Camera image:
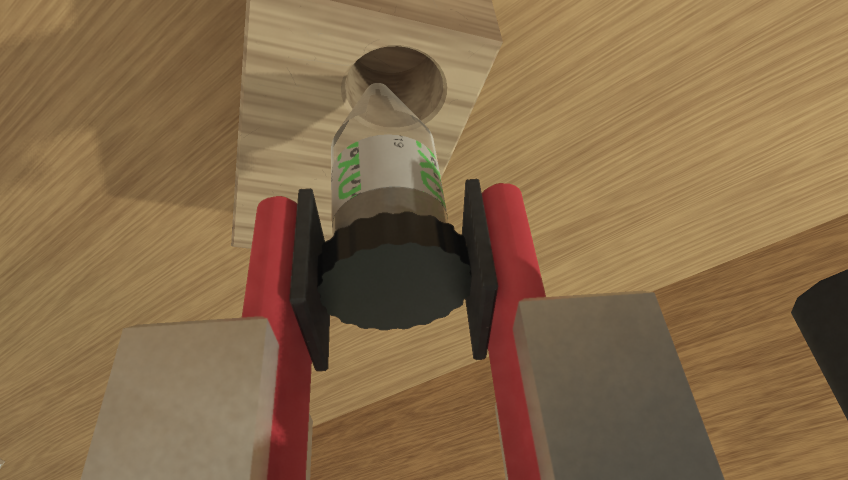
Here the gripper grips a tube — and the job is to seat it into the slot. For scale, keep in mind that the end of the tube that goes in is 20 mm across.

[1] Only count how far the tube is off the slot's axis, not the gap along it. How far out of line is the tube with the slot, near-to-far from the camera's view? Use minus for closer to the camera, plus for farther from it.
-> -3.4 mm
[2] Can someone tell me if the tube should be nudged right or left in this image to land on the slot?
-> It should be nudged right.
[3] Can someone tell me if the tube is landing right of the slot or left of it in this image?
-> It's landing left of it.
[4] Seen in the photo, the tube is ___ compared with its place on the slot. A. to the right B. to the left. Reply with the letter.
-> B
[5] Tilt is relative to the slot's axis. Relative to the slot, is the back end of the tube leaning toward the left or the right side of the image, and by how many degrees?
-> Toward the right side, 2 degrees
